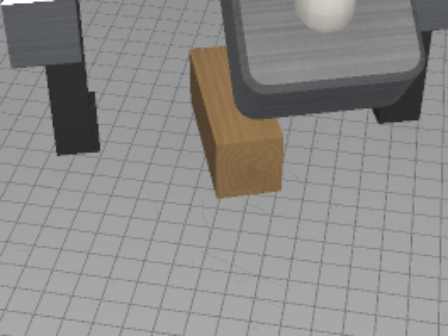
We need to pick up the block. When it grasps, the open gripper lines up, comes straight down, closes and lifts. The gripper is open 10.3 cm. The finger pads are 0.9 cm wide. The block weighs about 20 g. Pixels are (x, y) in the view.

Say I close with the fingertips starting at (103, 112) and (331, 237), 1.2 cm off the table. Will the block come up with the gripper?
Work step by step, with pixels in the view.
Way in: clear.
The fingers overlap it by 1.3 cm from their tips.
They meet a corner or a slope.
That's too steep for friction to hold.
Answer: No.
